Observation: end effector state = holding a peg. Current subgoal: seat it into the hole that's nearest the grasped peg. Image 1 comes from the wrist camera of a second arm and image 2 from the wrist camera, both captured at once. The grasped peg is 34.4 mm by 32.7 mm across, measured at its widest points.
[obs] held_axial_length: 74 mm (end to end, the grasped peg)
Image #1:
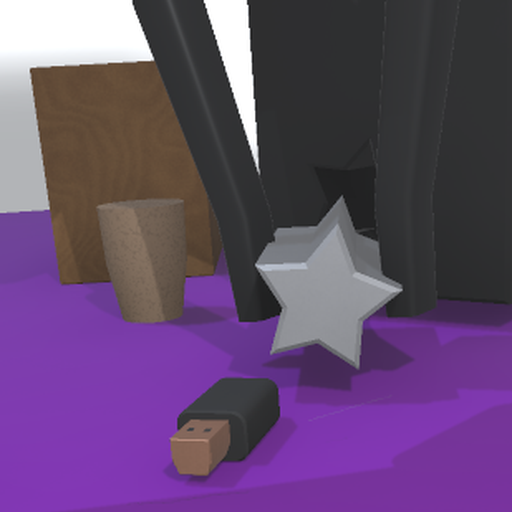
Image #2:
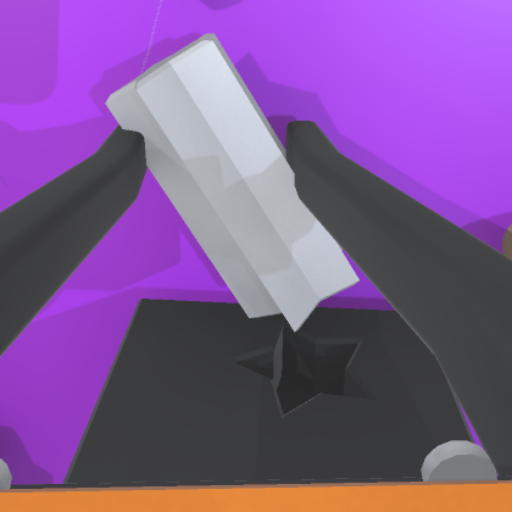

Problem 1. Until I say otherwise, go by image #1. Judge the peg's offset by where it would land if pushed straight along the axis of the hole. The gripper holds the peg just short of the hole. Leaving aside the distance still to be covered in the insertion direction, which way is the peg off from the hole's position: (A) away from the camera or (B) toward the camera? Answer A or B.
A

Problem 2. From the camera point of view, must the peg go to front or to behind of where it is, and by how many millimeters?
To front, 4 mm

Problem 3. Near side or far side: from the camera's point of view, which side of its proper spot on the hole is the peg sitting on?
Far side

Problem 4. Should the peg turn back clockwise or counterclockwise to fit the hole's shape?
clockwise

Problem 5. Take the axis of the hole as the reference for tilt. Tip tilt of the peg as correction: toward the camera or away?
As correction, the tip should be tilted 31° toward the camera.

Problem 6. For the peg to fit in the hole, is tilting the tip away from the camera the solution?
No

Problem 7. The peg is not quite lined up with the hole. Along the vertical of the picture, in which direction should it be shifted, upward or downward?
Upward

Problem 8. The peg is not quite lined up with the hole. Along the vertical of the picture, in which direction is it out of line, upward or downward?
Downward
